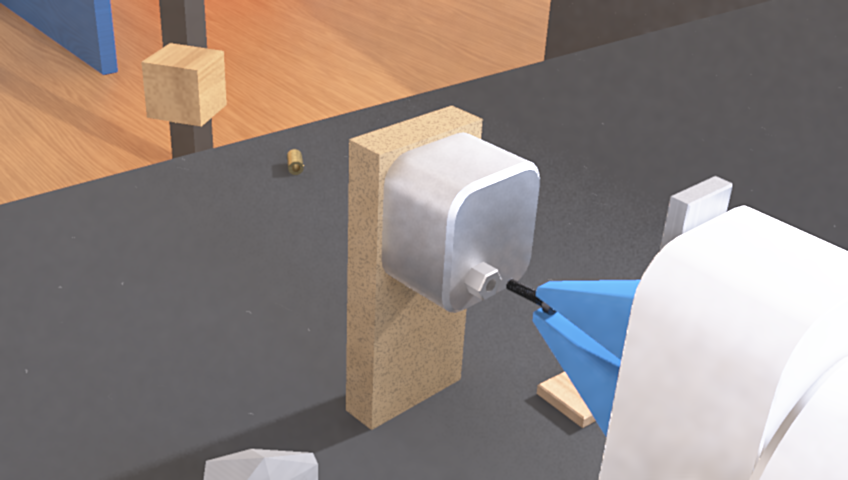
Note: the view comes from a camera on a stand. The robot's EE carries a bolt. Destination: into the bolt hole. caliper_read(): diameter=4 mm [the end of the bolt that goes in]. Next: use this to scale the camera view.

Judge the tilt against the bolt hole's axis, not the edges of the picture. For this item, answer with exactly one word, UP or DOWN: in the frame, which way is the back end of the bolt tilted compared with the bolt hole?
UP
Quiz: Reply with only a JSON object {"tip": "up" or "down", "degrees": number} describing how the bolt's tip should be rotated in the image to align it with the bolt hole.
{"tip": "up", "degrees": 2.4}
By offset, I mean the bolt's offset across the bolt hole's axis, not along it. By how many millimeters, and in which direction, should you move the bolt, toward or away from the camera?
2.8 mm away from the camera
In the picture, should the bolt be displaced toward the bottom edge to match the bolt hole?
Yes
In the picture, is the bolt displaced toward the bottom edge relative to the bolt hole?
No
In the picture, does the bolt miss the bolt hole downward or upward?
It misses upward in the picture.
